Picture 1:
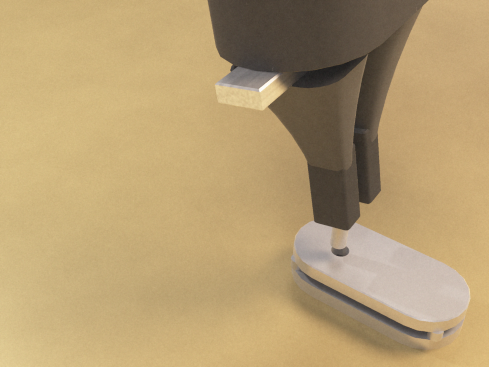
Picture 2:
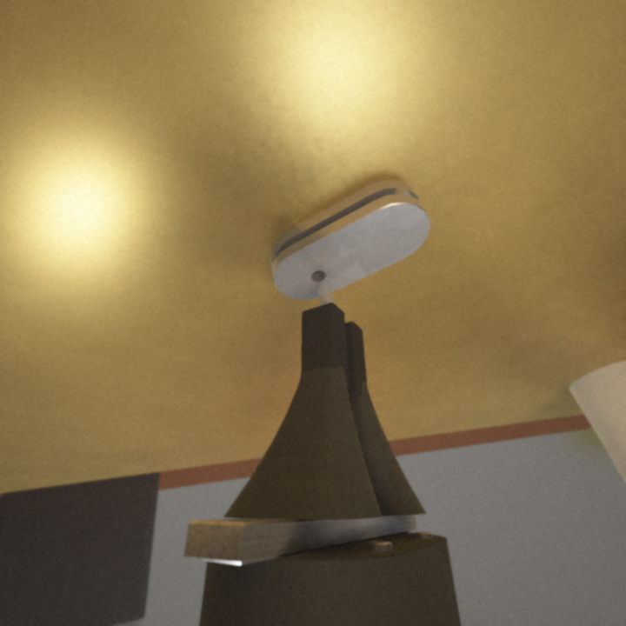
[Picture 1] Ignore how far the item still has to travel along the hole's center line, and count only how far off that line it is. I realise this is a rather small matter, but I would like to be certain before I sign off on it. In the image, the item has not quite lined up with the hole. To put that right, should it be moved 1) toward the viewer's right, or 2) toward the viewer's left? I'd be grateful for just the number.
1
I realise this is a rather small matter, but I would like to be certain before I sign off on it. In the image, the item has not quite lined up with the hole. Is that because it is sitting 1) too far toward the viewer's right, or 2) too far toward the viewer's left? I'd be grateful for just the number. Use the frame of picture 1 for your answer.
2
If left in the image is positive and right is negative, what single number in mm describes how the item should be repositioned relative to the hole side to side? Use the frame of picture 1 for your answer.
-1.0 mm
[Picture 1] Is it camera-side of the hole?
Yes.
